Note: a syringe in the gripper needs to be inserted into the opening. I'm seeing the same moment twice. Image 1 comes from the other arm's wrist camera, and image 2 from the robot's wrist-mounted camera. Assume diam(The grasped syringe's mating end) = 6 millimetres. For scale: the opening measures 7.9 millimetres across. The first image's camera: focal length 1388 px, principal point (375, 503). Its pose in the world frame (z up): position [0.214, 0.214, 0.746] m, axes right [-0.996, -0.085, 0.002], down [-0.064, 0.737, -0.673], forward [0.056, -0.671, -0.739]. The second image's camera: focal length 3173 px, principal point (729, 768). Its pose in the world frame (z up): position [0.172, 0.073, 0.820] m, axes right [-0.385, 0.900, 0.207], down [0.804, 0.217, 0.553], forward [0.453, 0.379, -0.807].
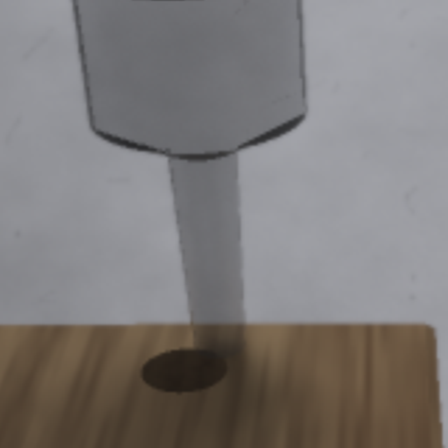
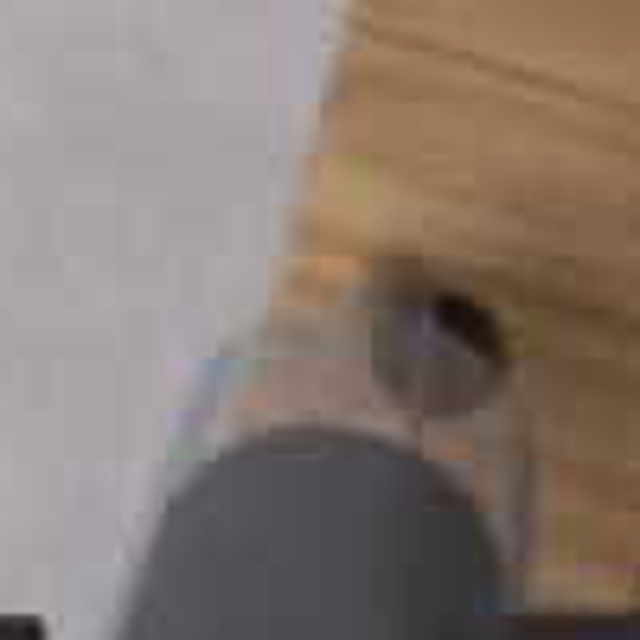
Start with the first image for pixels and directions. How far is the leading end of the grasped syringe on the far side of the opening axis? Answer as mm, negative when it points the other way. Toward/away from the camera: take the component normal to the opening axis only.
3

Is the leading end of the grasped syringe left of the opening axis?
No

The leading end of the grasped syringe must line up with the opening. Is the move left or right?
Left
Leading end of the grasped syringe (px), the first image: (220, 345)
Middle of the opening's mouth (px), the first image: (184, 370)
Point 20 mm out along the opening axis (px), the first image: (164, 162)
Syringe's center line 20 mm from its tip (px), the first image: (201, 139)
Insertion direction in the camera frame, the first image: [0.00, 0.81, 0.59]
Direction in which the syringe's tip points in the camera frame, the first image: [0.02, 0.81, 0.58]
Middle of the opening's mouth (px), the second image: (437, 355)
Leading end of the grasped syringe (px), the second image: (393, 295)
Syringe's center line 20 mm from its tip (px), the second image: (358, 454)
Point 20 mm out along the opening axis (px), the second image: (412, 515)
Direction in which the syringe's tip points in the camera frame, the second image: [0.00, -0.52, 0.85]
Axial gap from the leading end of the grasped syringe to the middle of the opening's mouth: 1 mm
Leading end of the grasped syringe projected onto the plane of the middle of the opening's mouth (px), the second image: (394, 290)
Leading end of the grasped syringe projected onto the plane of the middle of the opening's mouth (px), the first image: (220, 352)

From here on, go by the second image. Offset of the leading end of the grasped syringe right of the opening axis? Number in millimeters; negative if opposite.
-3
